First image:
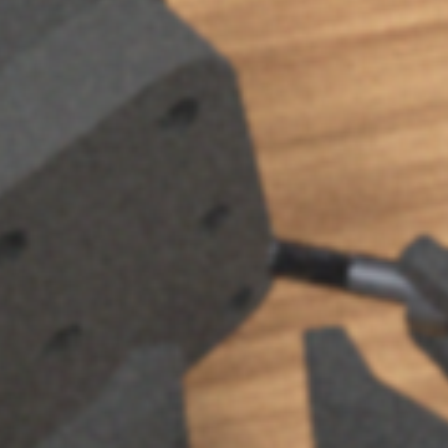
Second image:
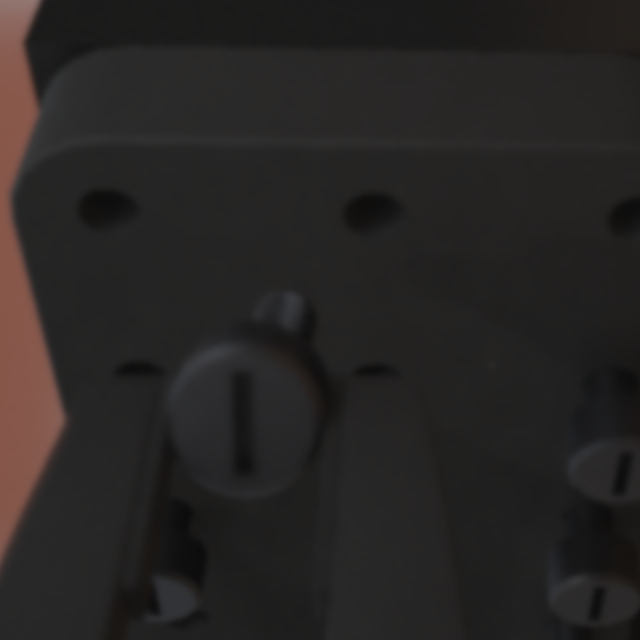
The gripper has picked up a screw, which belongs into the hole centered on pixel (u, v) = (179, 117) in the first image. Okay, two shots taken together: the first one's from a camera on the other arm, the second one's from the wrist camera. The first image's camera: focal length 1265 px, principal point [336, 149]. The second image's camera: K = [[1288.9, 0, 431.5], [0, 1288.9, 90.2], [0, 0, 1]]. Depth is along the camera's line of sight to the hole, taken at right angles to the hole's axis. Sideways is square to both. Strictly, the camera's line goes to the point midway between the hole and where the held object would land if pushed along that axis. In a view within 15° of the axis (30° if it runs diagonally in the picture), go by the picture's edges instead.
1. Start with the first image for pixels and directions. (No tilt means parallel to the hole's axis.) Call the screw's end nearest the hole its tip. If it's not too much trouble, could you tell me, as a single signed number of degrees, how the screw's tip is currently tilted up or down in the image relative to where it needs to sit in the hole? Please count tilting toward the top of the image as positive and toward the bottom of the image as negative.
-32°

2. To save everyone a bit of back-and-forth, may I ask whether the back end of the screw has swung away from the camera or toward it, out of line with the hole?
Away

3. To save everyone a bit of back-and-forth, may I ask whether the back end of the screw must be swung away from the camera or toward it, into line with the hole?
Toward

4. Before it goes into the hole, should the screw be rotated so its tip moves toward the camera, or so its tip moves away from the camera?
It should be rotated so its tip moves away from the camera.

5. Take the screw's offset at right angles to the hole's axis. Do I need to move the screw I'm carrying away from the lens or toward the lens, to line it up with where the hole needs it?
I need to move it toward the lens.

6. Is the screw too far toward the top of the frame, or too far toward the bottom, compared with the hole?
Too far toward the bottom

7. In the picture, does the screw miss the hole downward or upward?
It misses downward in the picture.

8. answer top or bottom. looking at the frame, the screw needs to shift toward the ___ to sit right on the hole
top
